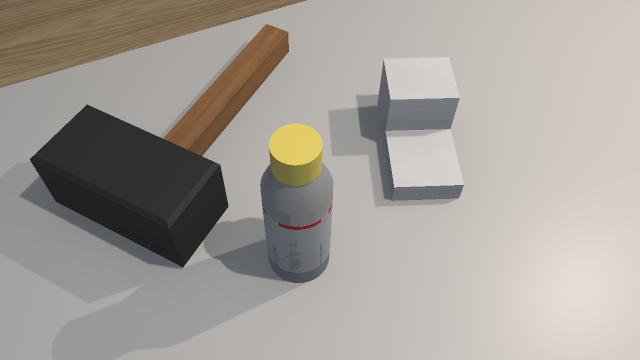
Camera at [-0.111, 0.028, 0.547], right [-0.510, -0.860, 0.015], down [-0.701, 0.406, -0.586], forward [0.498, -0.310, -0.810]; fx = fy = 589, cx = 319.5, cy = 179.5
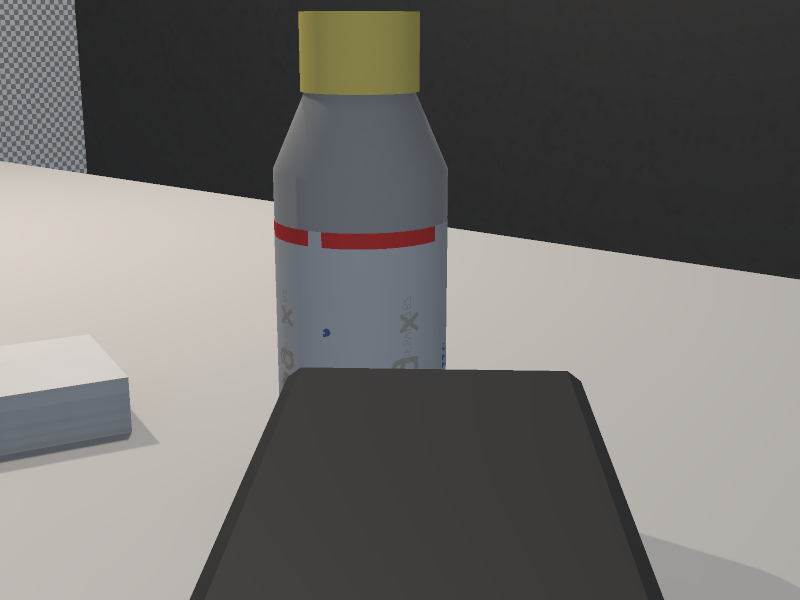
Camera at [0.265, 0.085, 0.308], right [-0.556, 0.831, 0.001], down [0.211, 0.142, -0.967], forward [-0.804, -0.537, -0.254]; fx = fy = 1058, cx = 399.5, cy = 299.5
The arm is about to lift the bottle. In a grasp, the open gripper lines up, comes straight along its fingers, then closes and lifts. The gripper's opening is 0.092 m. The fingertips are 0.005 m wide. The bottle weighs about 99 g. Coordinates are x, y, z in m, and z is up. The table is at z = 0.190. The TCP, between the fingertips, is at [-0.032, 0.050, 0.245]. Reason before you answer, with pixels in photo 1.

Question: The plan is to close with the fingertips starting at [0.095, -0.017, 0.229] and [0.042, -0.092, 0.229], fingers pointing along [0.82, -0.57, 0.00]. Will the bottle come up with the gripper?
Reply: Open fingertips: [207, 216] and [352, 227]
Their height above the table: 0.039 m
Way in: clear.
The fingers overlap it by 0.022 m from their tips.
Width at the pads: 0.041 m
Once gripped, the pads press on it head-on.
Weight: about 99 g
Center of mass: [297, 213]
The pads can hold that.
Answer: Yes
